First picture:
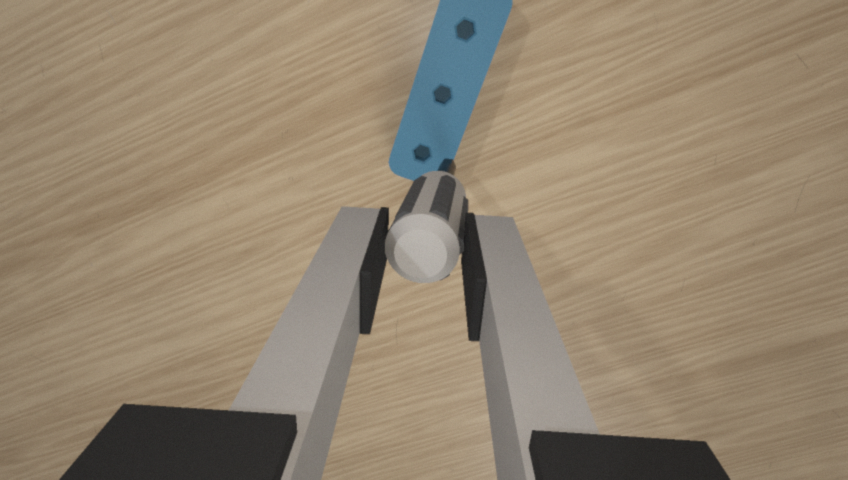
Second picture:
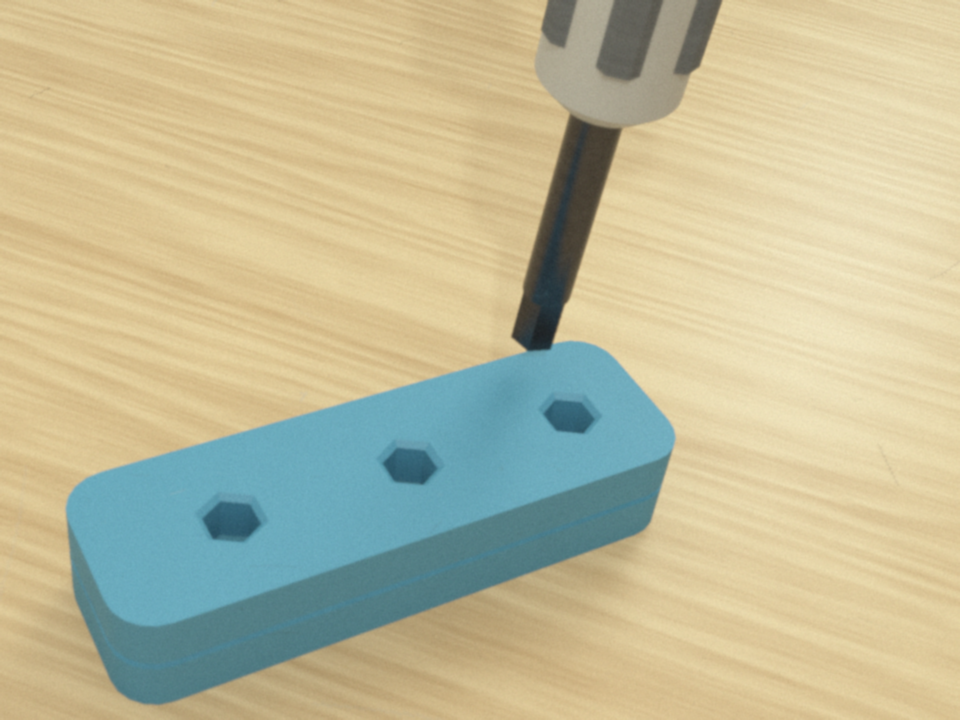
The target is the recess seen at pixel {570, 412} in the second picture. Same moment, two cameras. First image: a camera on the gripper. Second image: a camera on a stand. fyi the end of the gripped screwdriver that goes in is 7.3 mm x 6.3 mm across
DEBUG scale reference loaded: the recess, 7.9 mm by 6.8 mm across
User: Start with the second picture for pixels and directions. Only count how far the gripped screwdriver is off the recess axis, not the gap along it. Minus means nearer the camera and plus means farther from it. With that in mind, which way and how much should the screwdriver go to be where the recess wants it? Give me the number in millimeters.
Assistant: -9.4 mm

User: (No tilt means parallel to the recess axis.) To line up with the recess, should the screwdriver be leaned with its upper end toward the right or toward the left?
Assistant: Its upper end should be leaned toward the left.

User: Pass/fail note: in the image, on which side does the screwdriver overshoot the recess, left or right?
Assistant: Left

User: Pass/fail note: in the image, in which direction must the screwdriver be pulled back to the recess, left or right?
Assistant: Right

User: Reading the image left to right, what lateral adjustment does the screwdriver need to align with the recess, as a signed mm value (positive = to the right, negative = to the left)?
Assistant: +7.7 mm

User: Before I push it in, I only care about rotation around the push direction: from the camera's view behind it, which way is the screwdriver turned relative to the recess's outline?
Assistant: Counterclockwise

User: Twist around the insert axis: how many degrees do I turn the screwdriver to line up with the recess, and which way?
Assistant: 16°, clockwise

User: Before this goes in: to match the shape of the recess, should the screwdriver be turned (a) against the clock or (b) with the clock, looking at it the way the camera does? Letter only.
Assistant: b

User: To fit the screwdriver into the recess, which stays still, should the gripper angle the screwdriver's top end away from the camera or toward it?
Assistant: Angle the top end 4 degrees away from the camera.
